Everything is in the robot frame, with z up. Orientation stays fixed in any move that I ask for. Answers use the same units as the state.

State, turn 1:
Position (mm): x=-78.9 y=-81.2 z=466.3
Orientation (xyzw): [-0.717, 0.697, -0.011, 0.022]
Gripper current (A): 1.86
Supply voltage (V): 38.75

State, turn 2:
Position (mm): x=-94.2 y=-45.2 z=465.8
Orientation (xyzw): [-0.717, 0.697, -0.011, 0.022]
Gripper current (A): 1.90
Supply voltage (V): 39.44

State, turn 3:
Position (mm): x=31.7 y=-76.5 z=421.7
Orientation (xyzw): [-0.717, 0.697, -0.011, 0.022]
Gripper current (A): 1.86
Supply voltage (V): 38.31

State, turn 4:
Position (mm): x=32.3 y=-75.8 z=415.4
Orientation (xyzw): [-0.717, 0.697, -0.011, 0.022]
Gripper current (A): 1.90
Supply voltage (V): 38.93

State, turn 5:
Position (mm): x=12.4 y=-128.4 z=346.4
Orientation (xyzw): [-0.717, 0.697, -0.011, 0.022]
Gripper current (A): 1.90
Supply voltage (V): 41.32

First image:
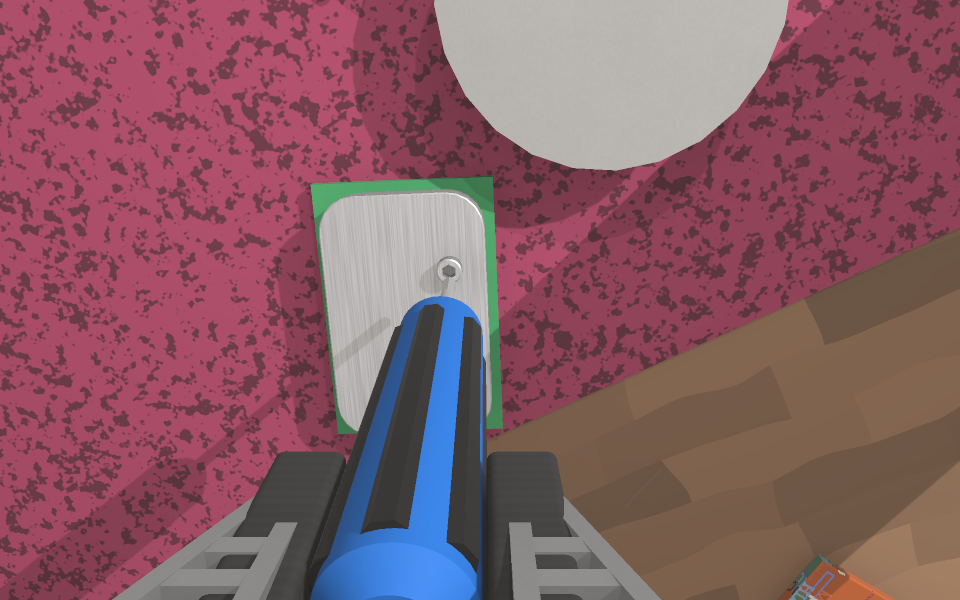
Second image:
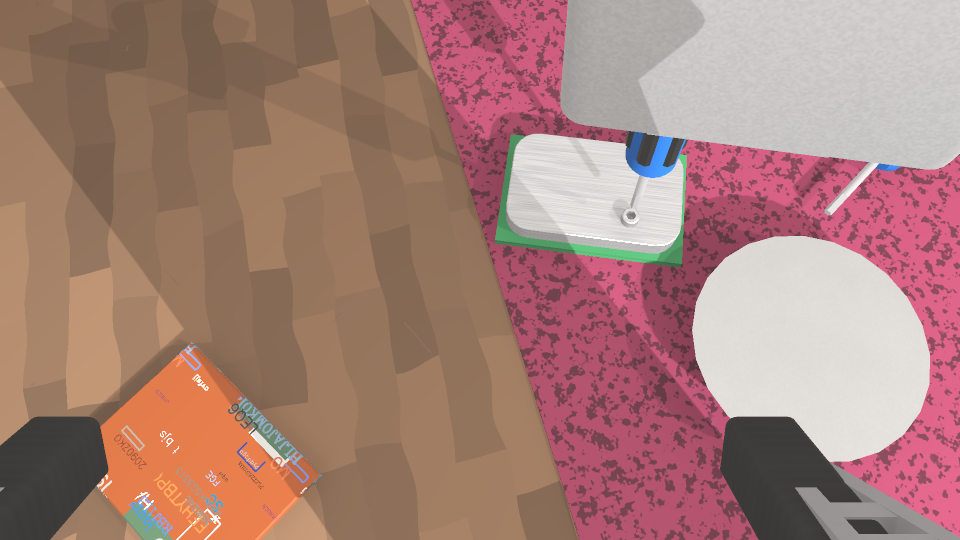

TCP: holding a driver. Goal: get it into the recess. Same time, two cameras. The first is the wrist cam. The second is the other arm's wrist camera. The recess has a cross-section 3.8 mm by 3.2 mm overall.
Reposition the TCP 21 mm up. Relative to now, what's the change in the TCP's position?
x=0.0 y=0.0 z=21.0
